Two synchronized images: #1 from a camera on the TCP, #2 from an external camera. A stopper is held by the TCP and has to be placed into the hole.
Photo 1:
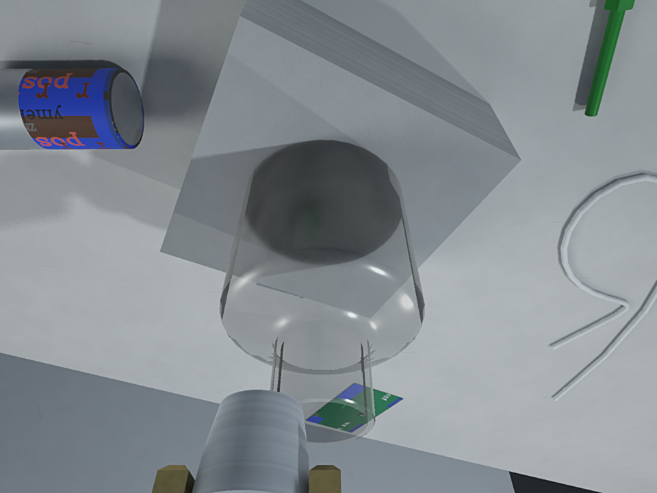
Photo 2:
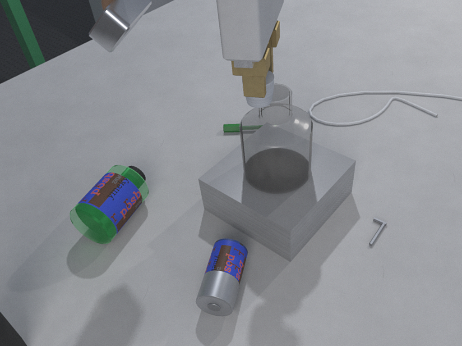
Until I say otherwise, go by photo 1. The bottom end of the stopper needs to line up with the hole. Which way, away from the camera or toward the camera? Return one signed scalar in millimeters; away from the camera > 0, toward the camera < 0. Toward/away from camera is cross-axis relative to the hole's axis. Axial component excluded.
10
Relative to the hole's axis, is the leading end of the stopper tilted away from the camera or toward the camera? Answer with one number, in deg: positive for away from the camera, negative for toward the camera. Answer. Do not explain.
0
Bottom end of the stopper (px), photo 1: [261, 409]
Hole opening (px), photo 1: [321, 423]
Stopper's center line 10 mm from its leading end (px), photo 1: [257, 449]
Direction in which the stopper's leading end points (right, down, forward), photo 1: [0.00, -0.70, 0.72]
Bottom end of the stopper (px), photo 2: [259, 100]
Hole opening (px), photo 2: [274, 92]
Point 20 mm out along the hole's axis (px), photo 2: [274, 72]
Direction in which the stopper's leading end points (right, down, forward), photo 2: [0.08, 0.73, 0.68]
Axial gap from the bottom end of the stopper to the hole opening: 1 mm
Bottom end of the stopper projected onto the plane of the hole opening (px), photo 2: [259, 101]
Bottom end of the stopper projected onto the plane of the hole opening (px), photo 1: [262, 405]
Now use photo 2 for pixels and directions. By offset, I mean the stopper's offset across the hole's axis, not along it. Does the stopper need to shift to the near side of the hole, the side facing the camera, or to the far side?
far
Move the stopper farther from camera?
Yes
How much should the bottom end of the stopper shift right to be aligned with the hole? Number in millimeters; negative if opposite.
14
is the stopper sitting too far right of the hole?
no
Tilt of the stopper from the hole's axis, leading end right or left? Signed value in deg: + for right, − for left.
0
